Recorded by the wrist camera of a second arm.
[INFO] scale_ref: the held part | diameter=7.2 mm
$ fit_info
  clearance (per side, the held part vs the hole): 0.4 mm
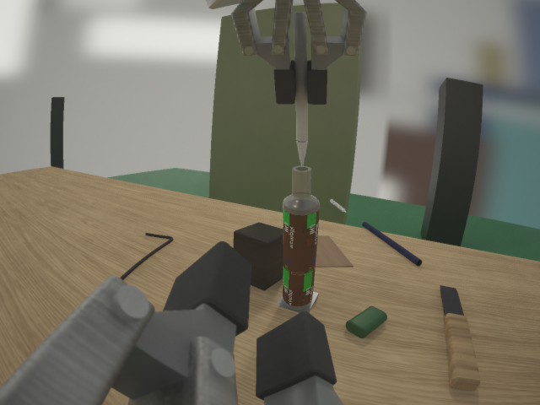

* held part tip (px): (302, 166)
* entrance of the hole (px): (301, 168)
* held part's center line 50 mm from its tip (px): (301, 87)
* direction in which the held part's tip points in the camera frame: [0.04, 0.88, 0.47]
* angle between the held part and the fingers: 19°
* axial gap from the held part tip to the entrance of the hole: 1 mm
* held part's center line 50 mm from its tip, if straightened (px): (302, 87)
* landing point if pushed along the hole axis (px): (302, 167)
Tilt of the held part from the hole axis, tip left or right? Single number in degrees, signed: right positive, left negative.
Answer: 0
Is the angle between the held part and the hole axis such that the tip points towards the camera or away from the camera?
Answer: away
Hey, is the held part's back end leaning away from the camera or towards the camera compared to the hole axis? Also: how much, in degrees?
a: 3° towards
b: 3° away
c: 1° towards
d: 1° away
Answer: a
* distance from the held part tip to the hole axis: 2 mm
